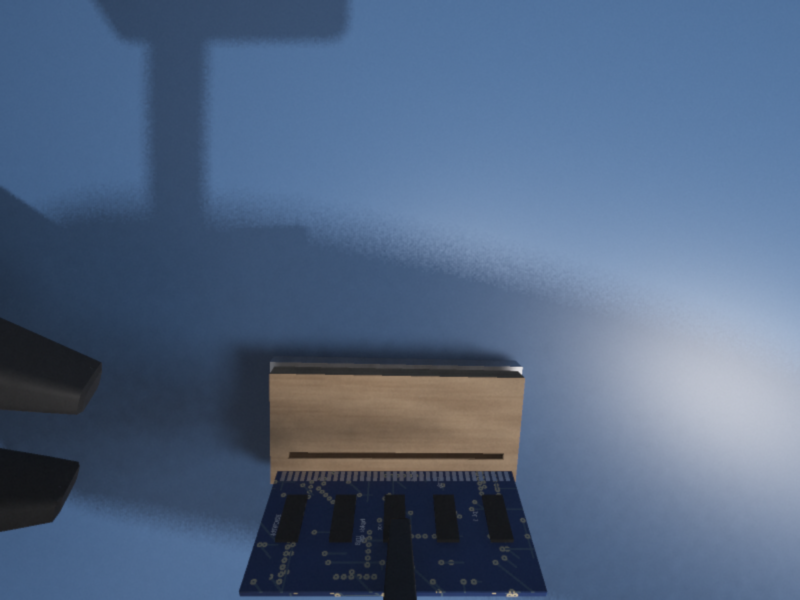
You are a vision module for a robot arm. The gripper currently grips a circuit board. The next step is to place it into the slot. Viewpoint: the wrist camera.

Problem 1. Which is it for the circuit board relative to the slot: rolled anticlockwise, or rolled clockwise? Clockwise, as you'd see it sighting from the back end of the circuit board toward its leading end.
Anticlockwise

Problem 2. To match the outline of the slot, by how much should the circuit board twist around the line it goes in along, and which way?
Clockwise, 3°.

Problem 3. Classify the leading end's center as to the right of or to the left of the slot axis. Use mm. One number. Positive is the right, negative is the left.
-1

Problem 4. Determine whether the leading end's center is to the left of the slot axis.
Yes

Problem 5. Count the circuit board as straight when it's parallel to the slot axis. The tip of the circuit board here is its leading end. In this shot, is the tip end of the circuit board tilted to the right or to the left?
It's tilted to the right.

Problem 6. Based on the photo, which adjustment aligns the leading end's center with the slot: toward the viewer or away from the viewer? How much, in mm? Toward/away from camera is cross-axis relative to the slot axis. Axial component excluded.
Away, 2 mm

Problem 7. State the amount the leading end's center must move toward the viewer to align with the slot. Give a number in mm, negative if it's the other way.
-2

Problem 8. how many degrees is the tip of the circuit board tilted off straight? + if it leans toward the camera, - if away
+14°
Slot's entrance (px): [397, 455]
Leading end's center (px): [394, 472]
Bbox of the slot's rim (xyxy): [291, 452, 500, 459]
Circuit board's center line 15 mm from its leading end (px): [394, 513]
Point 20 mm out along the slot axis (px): [401, 490]
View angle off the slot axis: 29°
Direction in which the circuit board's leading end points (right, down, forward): [0.00, -0.42, 0.91]
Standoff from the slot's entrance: 13 mm
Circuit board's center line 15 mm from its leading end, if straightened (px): [397, 502]
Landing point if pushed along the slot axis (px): [392, 451]
